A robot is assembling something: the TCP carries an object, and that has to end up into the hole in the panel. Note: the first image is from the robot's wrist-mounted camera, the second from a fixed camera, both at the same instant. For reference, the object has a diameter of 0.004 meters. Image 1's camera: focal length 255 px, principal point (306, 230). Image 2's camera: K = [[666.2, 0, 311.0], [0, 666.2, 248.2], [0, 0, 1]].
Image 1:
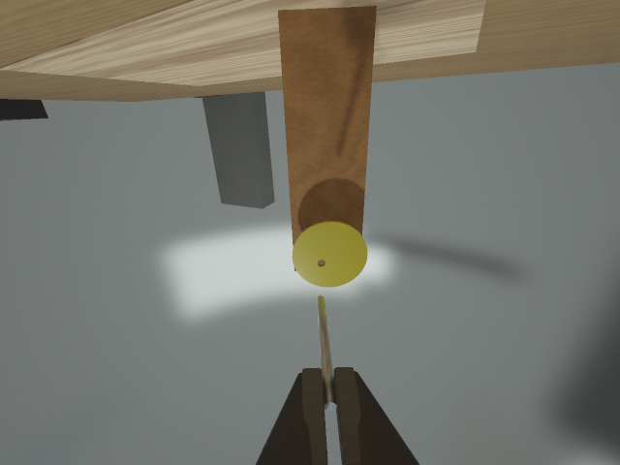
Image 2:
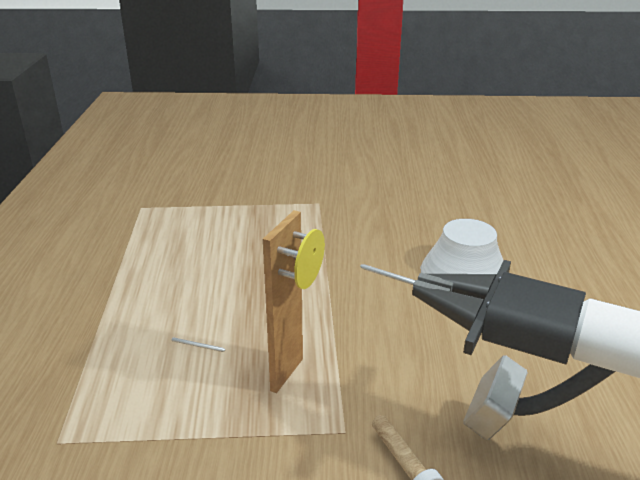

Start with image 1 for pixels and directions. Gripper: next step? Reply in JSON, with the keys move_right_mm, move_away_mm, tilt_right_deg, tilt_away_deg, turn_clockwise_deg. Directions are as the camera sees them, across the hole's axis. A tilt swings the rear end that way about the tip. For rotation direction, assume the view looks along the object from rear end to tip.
{"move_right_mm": 2.5, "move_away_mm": 4.2, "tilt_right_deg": 0, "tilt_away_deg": 3, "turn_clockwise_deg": 0}
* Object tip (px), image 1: (320, 296)
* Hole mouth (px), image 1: (321, 263)
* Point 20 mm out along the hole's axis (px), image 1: (323, 281)
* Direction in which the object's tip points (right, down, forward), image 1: [0.00, -0.37, 0.93]
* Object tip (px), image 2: (360, 265)
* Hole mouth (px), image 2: (314, 251)
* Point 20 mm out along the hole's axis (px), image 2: (337, 257)
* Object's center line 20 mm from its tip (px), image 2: (384, 273)
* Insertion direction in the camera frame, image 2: [-0.89, -0.24, 0.39]
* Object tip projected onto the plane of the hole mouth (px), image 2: (315, 253)
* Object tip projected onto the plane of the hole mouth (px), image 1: (317, 257)
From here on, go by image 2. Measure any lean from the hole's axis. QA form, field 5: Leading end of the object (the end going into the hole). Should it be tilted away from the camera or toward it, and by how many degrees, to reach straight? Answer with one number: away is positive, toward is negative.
1.6°
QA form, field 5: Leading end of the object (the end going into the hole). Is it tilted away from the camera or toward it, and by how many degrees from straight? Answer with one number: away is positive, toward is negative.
-1.6°
